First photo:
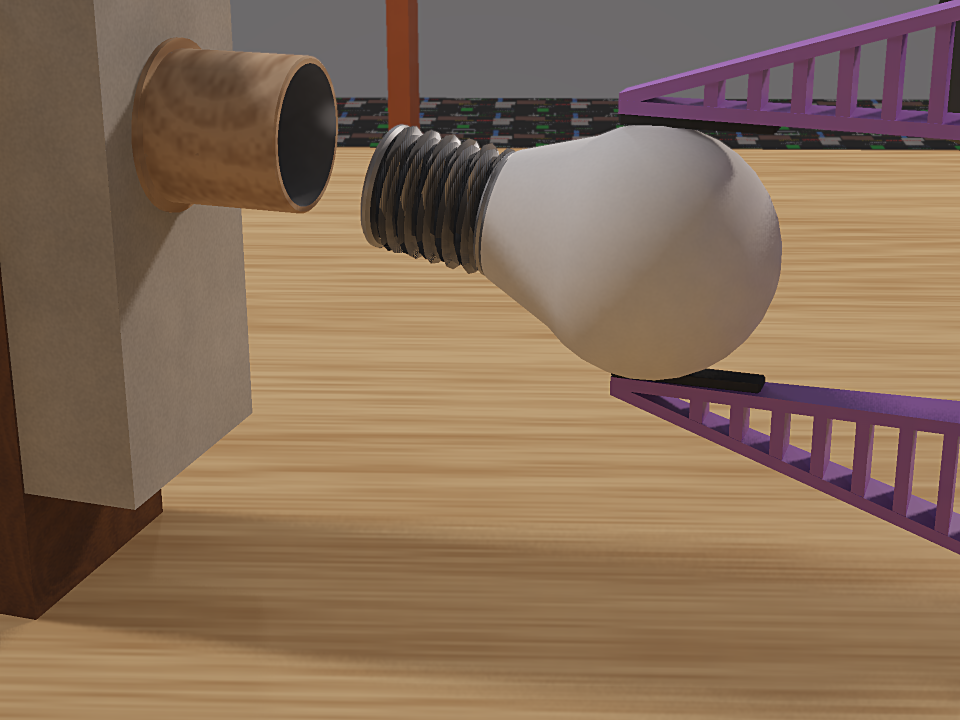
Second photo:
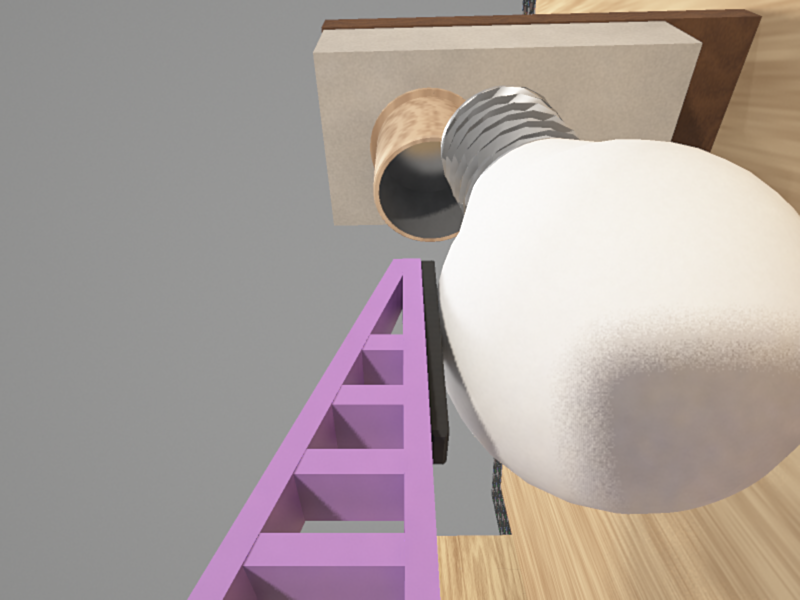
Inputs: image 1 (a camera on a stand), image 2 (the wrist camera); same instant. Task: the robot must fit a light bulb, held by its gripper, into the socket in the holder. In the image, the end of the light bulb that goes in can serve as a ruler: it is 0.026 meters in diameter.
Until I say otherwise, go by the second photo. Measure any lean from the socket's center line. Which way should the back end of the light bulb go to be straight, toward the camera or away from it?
Toward the camera, by 5°.

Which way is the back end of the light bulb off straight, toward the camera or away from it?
Away from the camera, by 5°.

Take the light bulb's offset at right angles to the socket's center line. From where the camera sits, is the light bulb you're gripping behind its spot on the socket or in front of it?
In front

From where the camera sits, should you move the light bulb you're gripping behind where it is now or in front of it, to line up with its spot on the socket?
Behind

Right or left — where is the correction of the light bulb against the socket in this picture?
Left

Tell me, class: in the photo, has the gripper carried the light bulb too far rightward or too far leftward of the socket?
It has carried it too far rightward.

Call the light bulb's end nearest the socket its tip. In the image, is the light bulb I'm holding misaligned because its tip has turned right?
No

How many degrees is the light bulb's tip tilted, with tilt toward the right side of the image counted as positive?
-7°
